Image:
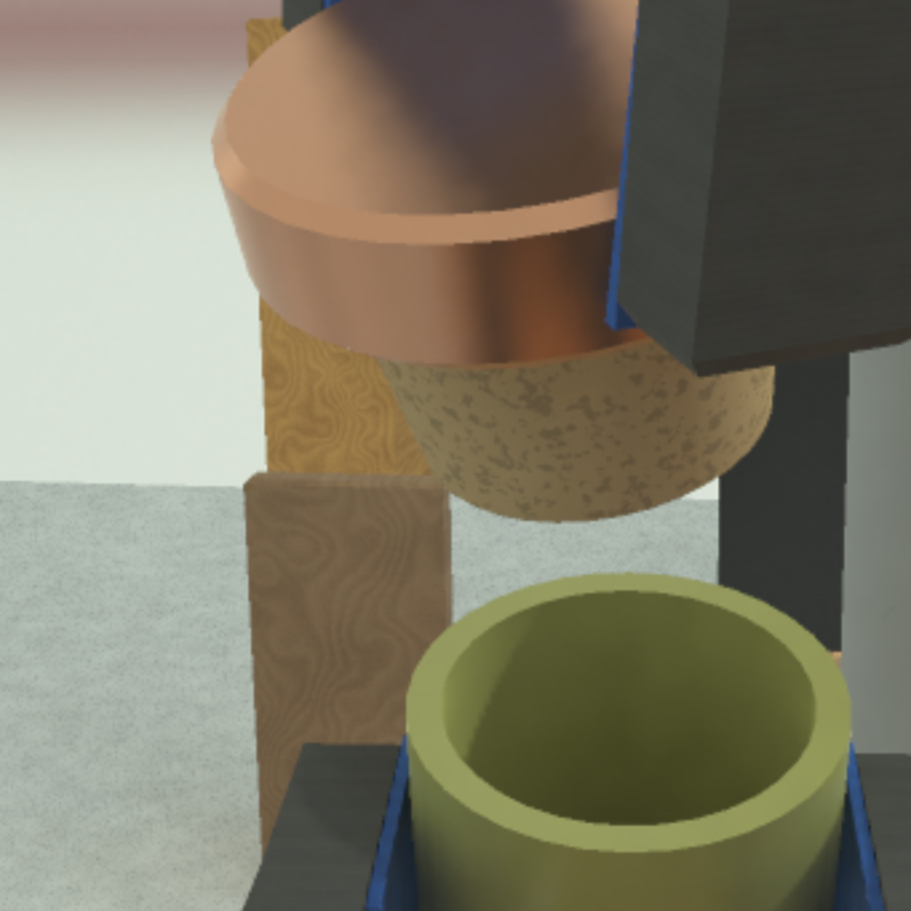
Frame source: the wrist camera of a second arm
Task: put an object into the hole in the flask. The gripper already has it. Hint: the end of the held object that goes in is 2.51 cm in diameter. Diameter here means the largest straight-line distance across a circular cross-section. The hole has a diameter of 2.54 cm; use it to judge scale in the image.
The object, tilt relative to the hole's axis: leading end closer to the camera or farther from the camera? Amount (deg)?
5 degrees farther

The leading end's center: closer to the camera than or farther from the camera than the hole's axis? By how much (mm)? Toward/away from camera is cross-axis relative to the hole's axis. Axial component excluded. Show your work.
Leading end at [596, 412], hole at [628, 698]
Gap along the axis ≈ 23.0 mm
Pushed straight in, it lands at [595, 709]
Its miss has a component of 11.1 px closer to the camera
Scale that way ≈ 9.3 px/mm
Offset = 11.1 / 9.3 = 1.2 mm
Answer: 1.2 mm closer

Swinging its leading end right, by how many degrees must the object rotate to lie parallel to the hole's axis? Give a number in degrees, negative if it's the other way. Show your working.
Leading end at [596, 412]
20 mm back along its center line: [539, 115]
If it were straight, that would be at [598, 98]
The difference has a component of 58.2 px left
At about 18.2 px/mm, that's 58.2 / 18.2 = 3.2 mm
Its tail end leans asin(3.2 / 20) = 9° that way, so its leading end points right
Answer: -9

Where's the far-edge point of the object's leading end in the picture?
[596, 318]

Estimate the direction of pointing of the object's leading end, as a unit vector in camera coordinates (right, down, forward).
[0.15, 0.79, 0.60]
